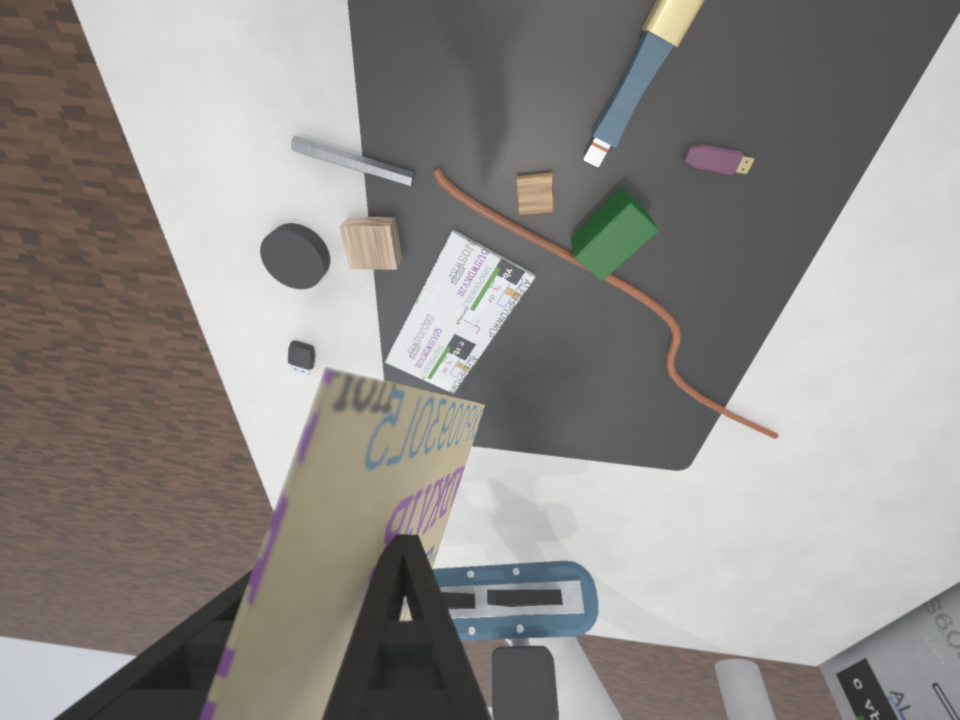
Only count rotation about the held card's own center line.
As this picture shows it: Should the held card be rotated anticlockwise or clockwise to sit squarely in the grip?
anticlockwise
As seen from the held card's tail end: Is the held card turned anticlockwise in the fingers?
no
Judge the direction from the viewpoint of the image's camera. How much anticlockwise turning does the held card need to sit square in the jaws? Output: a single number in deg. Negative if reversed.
18
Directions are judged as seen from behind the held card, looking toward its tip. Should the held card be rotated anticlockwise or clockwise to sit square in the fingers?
anticlockwise
